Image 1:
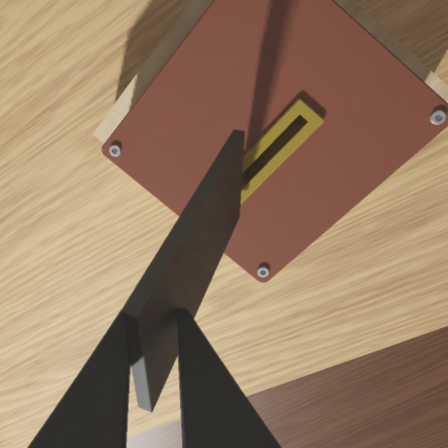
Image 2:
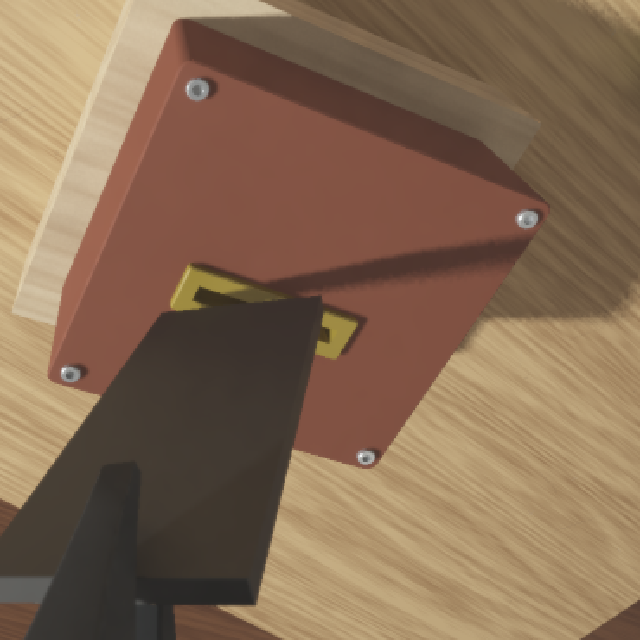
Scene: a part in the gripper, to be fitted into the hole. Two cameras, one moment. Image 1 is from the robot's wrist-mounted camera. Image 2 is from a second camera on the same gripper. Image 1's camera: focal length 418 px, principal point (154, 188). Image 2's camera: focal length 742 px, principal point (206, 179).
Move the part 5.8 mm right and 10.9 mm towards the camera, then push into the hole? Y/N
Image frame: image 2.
No. That move goes the wrong way. Swing the part's back end 16° right and 14° away from the camera, pivoting on its tip. Turn it 37° clockwise, as seen from its back end. Move the part 5.8 mm right and 10.9 mm away from the camera. Then guide it straight in.
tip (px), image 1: (237, 175)
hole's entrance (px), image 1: (267, 155)
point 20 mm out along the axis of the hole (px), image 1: (270, 171)
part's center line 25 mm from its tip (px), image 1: (216, 215)
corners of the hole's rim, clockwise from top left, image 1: (299, 114), (308, 121), (237, 193), (229, 187)
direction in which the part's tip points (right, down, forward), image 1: [0.42, -0.55, 0.73]
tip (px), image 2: (240, 311)
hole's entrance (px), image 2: (266, 316)
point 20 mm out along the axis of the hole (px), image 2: (279, 368)
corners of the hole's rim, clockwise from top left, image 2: (199, 286), (337, 331), (329, 344), (192, 300)
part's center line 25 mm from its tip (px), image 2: (215, 364)
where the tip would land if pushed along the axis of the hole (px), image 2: (235, 285)
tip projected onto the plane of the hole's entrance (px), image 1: (237, 167)

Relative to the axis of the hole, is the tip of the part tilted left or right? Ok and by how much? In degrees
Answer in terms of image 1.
17° right

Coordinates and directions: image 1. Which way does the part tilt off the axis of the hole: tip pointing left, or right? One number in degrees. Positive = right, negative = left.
+17
